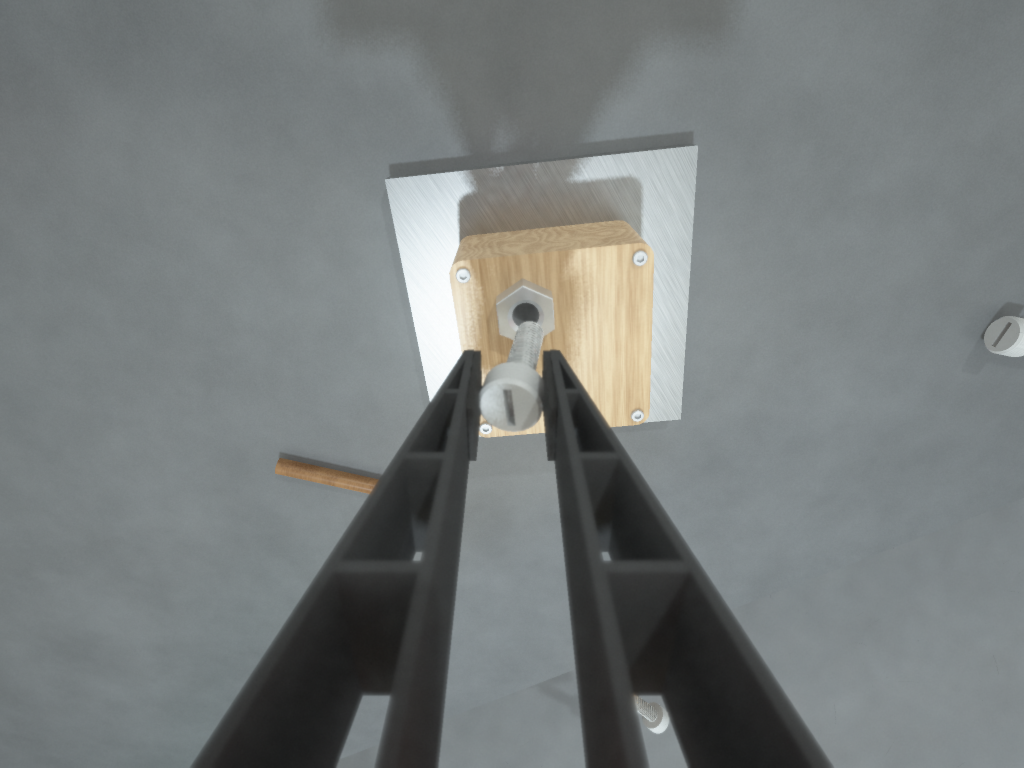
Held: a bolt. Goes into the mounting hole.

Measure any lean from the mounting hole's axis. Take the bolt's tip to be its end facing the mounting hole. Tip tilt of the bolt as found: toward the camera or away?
As found, the tip is tilted 5° toward the camera.
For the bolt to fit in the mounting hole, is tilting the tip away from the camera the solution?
Yes
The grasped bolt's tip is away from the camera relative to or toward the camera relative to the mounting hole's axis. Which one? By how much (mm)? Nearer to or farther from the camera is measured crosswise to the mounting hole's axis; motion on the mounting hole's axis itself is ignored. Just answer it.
away, 1 mm
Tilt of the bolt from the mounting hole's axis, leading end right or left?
right
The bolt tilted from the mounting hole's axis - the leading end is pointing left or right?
right
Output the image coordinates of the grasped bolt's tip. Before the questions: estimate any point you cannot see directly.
(530, 333)
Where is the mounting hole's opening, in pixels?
(525, 317)
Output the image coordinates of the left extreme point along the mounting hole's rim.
(512, 318)
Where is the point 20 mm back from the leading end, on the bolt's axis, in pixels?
(522, 362)
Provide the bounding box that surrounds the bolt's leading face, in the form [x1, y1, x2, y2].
[517, 321, 543, 344]
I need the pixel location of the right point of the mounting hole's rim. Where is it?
(539, 316)
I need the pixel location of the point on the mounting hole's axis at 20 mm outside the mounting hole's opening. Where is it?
(527, 338)
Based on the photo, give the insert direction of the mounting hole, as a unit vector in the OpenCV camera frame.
[0.00, -0.48, 0.88]
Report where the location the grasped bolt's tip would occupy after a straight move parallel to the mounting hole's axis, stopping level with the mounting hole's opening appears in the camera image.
(529, 320)
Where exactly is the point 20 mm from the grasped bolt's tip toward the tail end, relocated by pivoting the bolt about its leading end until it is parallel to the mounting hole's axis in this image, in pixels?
(532, 357)
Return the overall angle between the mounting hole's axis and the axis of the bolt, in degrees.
11°
